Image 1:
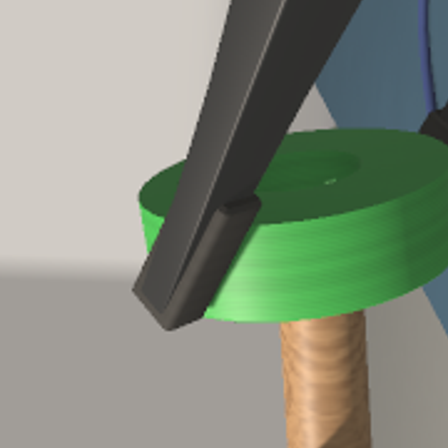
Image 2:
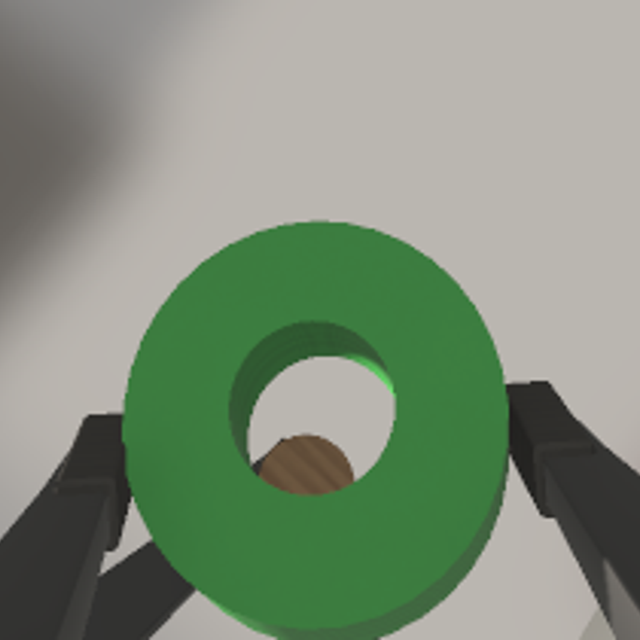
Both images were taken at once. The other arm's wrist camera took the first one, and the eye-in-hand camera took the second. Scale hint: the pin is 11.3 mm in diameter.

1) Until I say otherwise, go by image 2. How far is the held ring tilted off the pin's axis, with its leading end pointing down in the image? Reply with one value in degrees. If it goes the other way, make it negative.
-1
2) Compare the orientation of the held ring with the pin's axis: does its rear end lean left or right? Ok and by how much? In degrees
Left, 7°
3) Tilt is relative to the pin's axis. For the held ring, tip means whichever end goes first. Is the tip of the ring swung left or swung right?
It's swung right.
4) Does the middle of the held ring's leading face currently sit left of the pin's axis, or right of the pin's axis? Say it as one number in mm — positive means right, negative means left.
+2
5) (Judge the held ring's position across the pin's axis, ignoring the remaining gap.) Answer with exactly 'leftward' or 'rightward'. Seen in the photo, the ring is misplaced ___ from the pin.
rightward
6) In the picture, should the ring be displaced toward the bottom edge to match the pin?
Yes
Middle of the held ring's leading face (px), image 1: [306, 254]
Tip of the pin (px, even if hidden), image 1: [320, 292]
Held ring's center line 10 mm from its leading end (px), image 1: [297, 184]
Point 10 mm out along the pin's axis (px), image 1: [316, 217]
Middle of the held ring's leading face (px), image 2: [325, 435]
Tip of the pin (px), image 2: [306, 485]
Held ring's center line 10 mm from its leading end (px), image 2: [313, 409]
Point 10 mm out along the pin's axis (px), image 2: [304, 461]
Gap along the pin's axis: 4 mm
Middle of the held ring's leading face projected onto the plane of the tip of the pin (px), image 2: [325, 445]
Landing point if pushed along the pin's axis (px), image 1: [308, 282]
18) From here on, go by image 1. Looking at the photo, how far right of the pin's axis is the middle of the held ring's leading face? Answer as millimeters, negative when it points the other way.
-2
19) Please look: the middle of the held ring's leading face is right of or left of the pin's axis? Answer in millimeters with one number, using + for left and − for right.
+2
